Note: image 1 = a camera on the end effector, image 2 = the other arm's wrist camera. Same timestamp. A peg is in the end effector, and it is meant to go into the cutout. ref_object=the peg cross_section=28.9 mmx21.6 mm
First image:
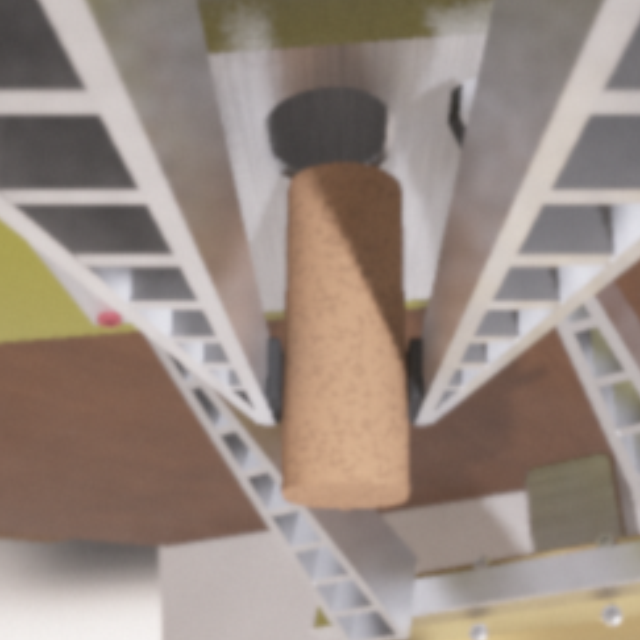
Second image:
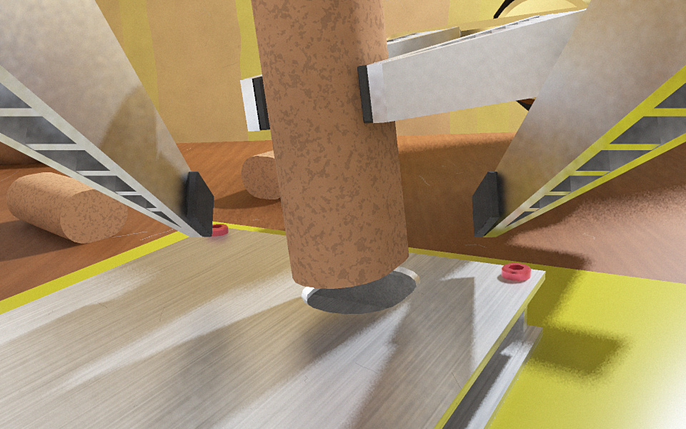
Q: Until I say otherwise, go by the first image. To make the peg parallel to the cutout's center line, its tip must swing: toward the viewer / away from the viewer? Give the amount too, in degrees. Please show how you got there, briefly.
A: If it were straight, the peg would be seen about 61° from end-on
It's seen about 62° from end-on
Its tail end leans 62 - 61 = 1° away from the viewer, so its tip points toward the viewer
=> away, 1°
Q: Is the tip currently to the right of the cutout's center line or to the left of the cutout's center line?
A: right
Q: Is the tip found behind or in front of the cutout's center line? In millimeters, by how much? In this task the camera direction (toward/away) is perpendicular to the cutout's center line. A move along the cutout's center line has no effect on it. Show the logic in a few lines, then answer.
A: The first image: tip at x=345, y=202, cutout at x=328, y=140
The second image: tip at x=352, y=264, cutout at x=362, y=286
Let g be the gap along the axis, d the offset away from the first image's camera, and s the offset to the right in the first image
s ≈ 1.9 mm
In the first image it looks 11.6 mm out along the axis: 0.84 g + 0.54 d = 11.6
In the second image it looks 4.7 mm out along the axis: 0.93 g - 0.34 d - 0.17 s = 4.7
Solving: g = 8.4 mm, d = 8.3 mm
=> behind, 8.3 mm
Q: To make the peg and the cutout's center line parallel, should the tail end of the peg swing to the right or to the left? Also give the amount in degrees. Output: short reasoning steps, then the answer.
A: Tip at x=345, y=202
50 mm back along its center line: x=345, y=461
If it were straight, that would be at x=370, y=460
The difference has a component of 25.1 px to the left
At about 5.73 px/mm, that's 25.1 / 5.73 = 4.4 mm
Its tail end leans asin(4.4 / 50) = 5° that way, so its tip points to the right
=> right, 5°
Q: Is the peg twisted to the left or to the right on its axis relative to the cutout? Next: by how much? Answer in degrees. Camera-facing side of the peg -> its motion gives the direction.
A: 0°
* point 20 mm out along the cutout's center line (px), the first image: x=337, y=238
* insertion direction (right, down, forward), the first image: [-0.09, -0.96, 0.28]
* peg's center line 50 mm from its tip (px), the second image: x=321, y=24
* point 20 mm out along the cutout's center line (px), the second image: x=358, y=202
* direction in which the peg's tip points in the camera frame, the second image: [0.12, 0.96, 0.23]
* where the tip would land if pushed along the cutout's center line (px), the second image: x=353, y=301
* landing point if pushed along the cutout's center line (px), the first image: x=341, y=163
